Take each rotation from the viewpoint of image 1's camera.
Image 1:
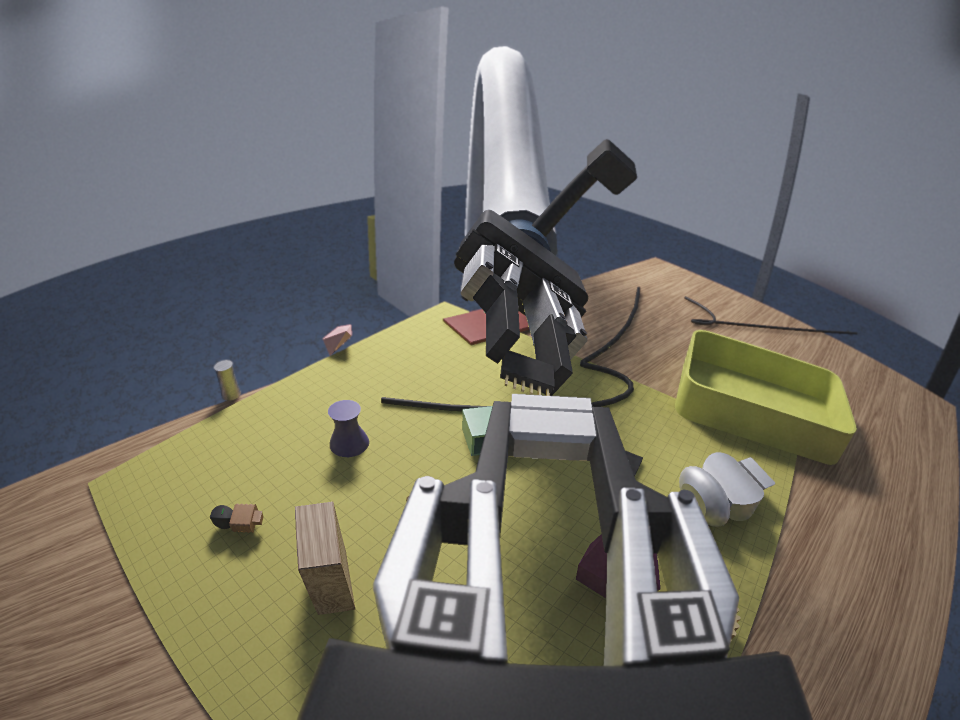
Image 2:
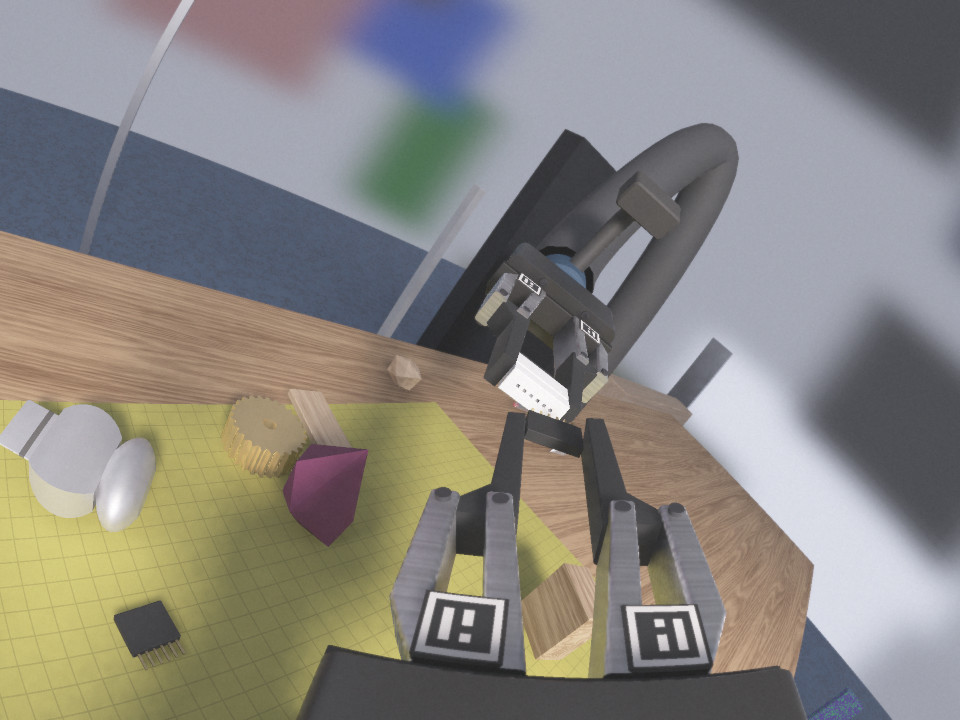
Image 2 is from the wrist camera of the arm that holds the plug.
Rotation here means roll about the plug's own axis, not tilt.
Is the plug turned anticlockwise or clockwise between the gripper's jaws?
anticlockwise
